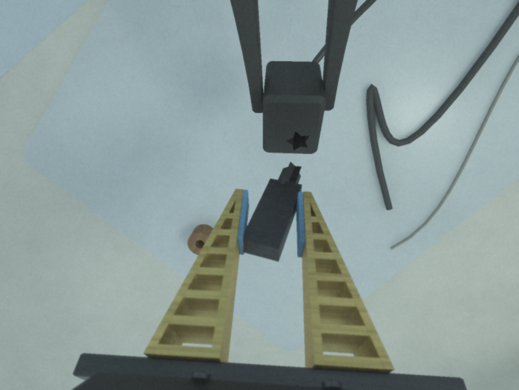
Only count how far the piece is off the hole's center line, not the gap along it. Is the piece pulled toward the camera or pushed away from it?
pushed
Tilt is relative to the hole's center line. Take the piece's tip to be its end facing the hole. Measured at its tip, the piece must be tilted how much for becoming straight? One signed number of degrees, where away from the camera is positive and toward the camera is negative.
-6°
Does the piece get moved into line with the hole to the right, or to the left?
right
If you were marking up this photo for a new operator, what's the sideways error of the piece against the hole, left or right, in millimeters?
Left, 3.2 mm
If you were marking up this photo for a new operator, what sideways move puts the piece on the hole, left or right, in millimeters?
Right, 3.2 mm
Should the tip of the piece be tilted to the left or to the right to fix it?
The tip should be tilted to the left.
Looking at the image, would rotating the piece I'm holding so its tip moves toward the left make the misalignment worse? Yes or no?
No
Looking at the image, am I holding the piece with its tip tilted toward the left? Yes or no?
No
